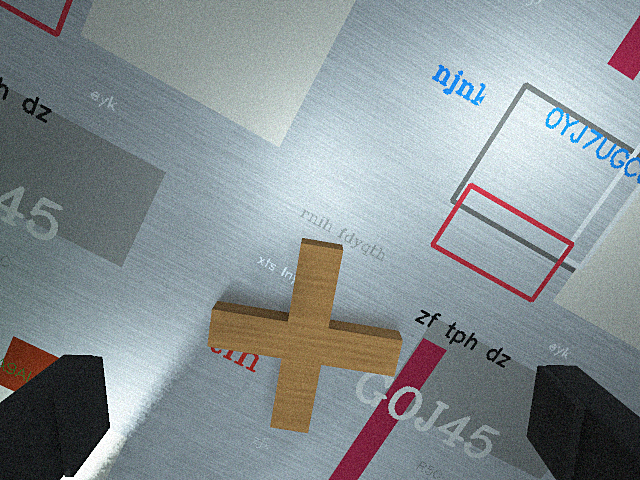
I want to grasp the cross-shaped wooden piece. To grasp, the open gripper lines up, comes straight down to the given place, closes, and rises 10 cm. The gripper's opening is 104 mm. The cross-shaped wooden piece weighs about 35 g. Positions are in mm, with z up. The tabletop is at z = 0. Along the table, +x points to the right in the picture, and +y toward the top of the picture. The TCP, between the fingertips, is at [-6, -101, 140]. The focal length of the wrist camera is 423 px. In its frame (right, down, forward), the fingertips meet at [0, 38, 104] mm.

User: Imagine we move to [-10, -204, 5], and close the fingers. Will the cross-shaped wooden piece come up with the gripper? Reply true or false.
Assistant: true

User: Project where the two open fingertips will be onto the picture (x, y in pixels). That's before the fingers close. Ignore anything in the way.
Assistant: [230, 412] and [400, 415]

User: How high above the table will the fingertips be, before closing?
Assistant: 5 mm

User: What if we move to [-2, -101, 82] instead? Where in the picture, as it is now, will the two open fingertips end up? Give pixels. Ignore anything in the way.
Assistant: [194, 303] and [468, 308]

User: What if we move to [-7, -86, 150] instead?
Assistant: [71, 355] and [559, 365]

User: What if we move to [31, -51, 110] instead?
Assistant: [270, 176] and [634, 184]

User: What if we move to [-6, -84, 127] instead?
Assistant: [124, 305] and [513, 314]
